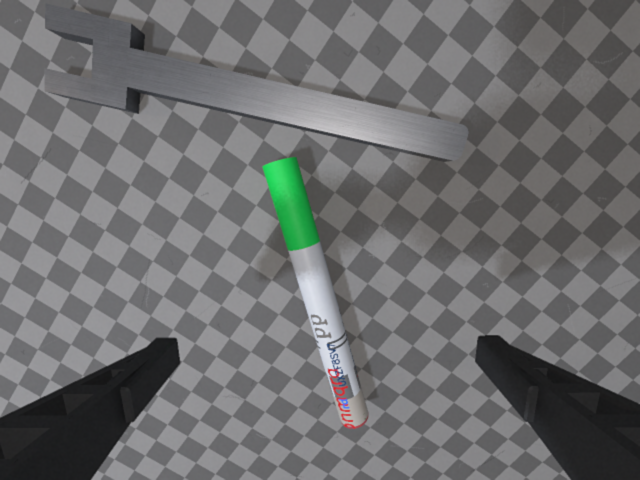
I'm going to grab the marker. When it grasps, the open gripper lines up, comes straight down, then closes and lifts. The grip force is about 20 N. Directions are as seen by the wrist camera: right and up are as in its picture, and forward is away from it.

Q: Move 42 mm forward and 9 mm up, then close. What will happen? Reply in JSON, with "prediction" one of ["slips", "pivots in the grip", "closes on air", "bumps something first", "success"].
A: {"prediction": "success"}
